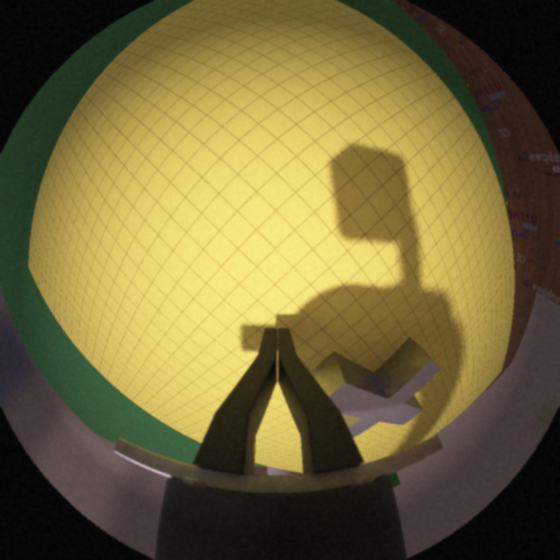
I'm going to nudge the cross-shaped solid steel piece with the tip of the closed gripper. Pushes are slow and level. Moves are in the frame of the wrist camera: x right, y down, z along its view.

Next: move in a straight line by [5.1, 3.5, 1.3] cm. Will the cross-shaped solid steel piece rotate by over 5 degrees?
No
